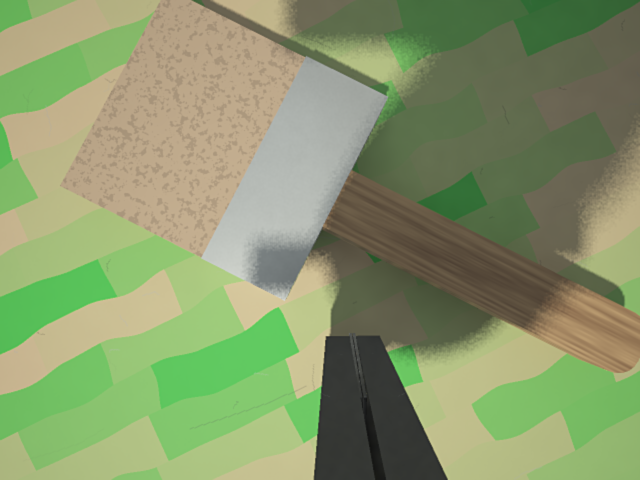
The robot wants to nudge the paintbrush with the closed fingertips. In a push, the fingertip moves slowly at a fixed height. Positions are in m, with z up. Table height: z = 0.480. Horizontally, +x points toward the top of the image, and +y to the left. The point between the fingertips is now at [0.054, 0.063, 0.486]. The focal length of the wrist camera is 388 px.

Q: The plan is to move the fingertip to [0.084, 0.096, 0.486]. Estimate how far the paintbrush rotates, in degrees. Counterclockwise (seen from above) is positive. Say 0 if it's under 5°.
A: -16

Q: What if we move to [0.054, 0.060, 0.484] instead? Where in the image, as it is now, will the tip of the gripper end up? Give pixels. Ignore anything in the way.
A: [361, 348]
